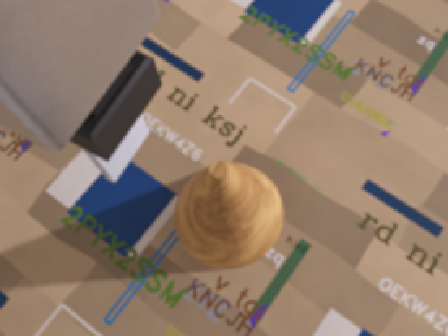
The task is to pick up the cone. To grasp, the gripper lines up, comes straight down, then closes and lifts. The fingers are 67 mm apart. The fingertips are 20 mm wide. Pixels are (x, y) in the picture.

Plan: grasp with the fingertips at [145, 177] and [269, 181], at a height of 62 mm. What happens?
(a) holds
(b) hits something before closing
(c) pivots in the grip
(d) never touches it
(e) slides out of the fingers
a
